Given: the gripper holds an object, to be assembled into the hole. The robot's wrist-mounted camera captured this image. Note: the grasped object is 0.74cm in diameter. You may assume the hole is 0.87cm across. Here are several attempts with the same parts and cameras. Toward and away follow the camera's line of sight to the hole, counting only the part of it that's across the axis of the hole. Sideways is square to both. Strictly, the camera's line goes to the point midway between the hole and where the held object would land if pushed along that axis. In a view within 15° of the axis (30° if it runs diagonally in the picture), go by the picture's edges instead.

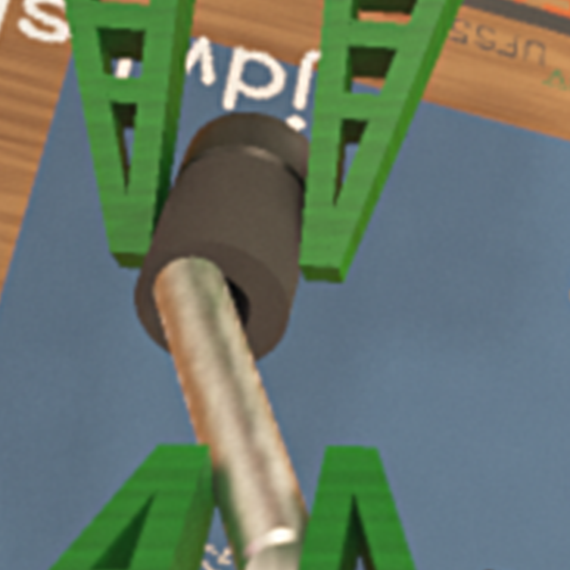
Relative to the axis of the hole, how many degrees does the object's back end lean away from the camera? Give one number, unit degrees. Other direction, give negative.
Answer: -10
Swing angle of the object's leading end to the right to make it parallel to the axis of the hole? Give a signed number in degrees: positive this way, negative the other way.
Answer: +18
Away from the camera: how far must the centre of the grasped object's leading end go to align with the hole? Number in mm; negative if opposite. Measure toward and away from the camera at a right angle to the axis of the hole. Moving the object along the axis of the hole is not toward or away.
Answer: +6.8
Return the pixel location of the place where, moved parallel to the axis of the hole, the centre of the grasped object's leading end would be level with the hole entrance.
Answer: (200, 249)

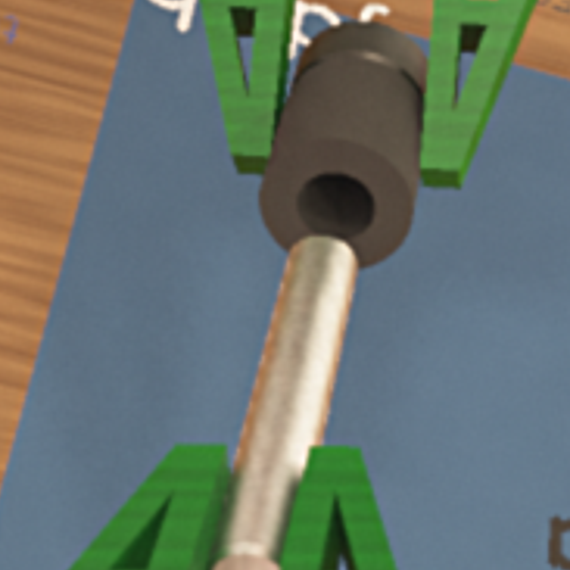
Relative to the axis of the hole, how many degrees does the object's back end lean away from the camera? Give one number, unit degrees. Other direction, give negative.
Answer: 0
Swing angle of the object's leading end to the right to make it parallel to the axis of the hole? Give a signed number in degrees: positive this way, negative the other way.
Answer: 0
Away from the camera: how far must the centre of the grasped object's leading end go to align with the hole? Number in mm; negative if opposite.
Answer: 0.0
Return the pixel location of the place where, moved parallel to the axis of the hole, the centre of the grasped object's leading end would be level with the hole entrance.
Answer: (336, 206)

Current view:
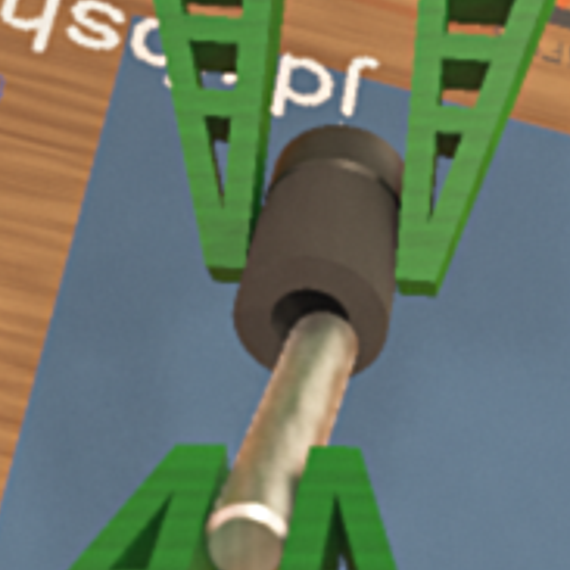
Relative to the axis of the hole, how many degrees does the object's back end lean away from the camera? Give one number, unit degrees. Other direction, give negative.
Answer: -15
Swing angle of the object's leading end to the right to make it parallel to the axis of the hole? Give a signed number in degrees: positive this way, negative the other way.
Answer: -3
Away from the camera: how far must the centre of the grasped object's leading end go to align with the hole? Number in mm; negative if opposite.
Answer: +0.9
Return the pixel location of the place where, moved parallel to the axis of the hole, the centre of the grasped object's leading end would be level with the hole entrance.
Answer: (329, 318)

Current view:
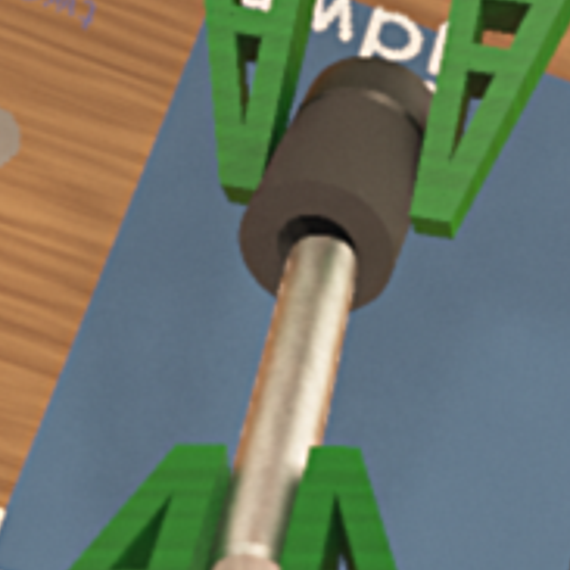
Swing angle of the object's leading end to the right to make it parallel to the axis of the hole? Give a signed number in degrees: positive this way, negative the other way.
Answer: +6
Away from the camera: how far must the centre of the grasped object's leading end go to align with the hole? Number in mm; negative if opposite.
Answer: +1.6
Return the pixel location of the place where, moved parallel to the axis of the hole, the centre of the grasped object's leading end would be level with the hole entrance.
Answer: (331, 242)

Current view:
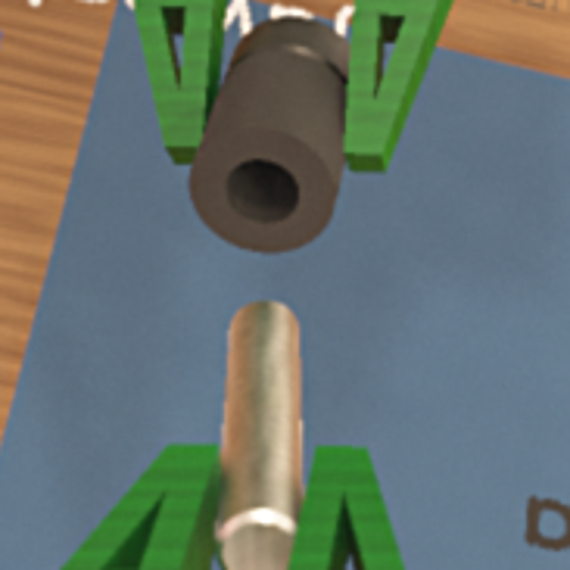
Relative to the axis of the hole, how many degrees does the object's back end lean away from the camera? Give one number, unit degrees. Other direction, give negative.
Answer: -15
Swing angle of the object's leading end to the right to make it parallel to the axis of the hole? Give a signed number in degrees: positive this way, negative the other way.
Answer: +5
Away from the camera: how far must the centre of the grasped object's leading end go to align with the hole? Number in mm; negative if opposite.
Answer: -2.0
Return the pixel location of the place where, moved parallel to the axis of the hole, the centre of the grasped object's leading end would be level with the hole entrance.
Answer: (294, 216)

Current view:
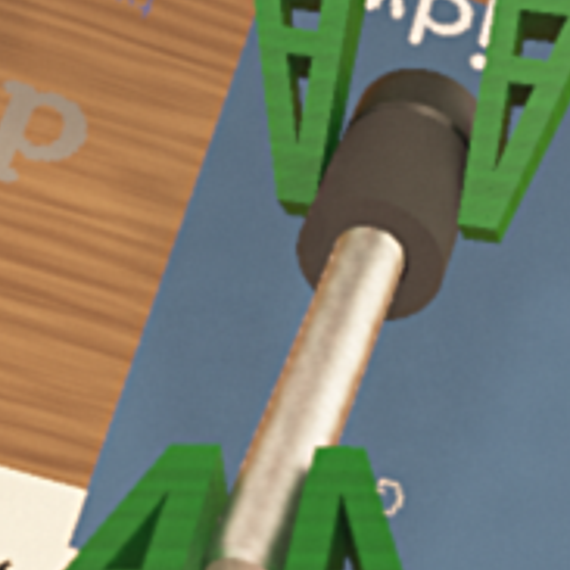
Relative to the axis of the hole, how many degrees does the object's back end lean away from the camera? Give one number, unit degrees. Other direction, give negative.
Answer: 0
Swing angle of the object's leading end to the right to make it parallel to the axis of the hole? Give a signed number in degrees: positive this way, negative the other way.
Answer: 0
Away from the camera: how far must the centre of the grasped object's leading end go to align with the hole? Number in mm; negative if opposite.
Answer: +10.4
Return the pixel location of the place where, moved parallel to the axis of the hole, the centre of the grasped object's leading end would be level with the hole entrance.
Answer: (395, 190)

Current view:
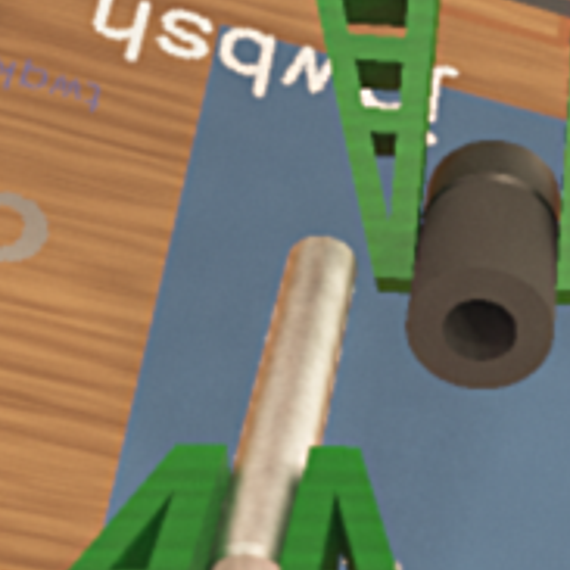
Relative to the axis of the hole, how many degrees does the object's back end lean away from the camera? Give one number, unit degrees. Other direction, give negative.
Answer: 0
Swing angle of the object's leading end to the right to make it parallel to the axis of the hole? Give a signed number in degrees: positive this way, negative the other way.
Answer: 0
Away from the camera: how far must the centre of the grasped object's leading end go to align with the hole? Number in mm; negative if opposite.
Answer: +12.3
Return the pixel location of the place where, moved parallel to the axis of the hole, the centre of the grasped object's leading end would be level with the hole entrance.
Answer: (334, 213)

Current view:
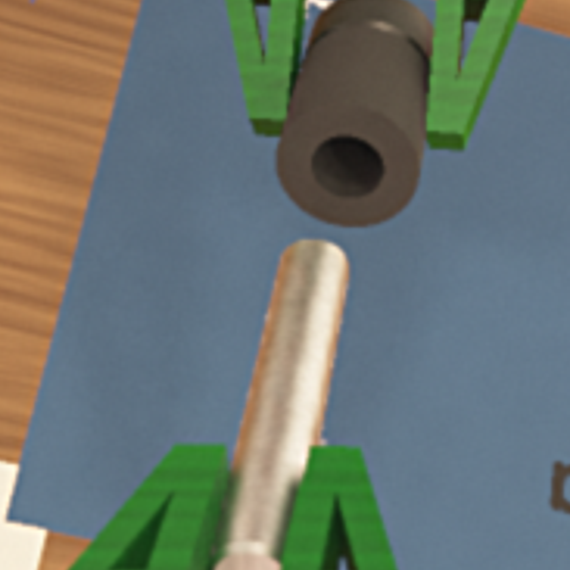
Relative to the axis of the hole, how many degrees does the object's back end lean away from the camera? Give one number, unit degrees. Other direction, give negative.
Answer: -3
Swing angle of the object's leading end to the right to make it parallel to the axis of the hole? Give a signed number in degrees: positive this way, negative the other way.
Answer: +1
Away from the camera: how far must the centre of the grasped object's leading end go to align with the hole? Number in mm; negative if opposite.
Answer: +3.9
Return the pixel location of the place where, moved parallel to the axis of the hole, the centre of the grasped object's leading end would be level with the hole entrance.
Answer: (345, 138)
